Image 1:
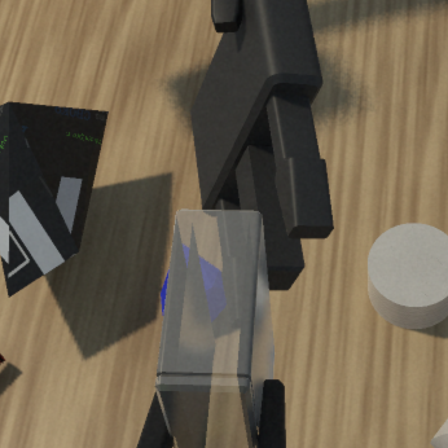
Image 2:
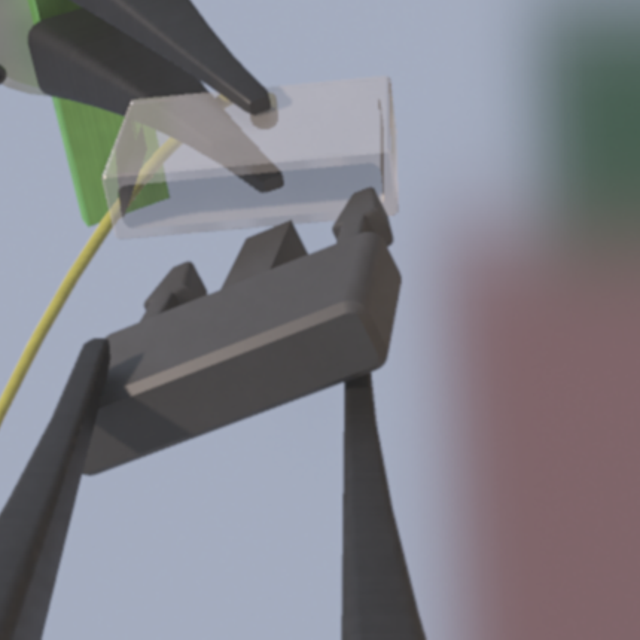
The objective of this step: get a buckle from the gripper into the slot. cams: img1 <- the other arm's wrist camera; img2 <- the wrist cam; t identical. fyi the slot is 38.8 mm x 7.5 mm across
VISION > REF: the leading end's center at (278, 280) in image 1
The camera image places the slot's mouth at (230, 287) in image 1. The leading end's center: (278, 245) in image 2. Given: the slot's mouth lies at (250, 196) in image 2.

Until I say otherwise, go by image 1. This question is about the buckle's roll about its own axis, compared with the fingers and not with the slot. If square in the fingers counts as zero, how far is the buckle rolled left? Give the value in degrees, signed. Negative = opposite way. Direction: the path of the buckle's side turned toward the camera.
-26
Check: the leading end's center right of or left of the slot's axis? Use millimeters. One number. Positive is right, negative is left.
+7.0
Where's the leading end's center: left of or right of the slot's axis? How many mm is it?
Right, 7.0 mm
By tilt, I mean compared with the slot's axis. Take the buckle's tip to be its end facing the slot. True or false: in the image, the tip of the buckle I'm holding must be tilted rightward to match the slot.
False
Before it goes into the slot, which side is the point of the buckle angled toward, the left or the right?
It's angled toward the right.
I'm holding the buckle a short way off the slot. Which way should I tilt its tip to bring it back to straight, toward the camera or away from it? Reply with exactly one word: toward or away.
toward
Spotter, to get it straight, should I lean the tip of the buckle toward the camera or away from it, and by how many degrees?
Toward the camera, 3°
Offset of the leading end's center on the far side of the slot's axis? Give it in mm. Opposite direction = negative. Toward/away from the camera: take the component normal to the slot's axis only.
+2.8
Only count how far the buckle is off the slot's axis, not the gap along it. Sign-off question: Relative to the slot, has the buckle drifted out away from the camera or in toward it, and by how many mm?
Out away from the camera, 2.8 mm
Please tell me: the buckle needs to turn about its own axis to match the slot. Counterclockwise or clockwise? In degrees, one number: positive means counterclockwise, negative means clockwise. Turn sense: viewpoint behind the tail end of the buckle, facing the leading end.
-19
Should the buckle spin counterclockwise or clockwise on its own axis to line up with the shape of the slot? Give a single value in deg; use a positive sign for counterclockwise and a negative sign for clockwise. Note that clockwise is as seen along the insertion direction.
-19
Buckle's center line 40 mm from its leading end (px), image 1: (245, 65)
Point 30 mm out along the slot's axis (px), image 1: (244, 123)
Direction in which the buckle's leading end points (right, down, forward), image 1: [0.16, 0.84, -0.52]
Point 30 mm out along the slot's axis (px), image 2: (228, 319)
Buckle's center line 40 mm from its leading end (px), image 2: (220, 377)
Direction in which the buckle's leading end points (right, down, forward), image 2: [0.12, -0.27, 0.95]
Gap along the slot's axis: 3.2 mm
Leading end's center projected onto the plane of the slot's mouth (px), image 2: (279, 233)
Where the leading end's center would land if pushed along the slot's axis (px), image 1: (277, 300)
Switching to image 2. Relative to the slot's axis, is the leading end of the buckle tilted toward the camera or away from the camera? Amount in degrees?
Away, 9°
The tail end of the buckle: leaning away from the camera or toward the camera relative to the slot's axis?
Toward
